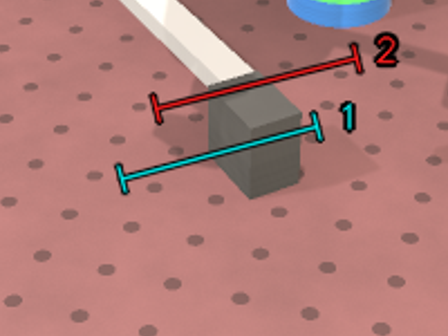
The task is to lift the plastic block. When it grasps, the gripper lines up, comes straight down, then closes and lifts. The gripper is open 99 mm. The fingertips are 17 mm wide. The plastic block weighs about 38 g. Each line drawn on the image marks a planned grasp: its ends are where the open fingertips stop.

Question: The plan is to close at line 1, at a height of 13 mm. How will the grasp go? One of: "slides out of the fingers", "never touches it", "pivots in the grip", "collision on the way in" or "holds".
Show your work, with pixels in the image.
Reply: Open fingertips: (121, 179) and (317, 126)
Way in: clear.
The fingers overlap it by 27 mm from their tips.
Width at the pads: 26 mm
Once gripped, the pads press on it head-on.
Weight: about 38 g
Center of mass: (253, 134), 2 mm horizontally from the middle of where it's gripped
The pads can hold that.
Answer: holds
